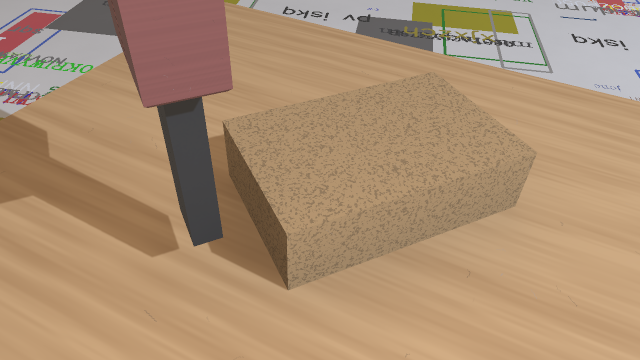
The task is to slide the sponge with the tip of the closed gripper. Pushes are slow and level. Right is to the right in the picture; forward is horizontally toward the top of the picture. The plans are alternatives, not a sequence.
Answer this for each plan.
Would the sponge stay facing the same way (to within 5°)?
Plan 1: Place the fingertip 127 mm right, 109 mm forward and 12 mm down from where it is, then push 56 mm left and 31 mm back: No.
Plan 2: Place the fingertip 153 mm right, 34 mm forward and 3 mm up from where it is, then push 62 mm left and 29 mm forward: No.
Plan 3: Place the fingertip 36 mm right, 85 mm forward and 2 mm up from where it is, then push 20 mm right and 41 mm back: Yes.
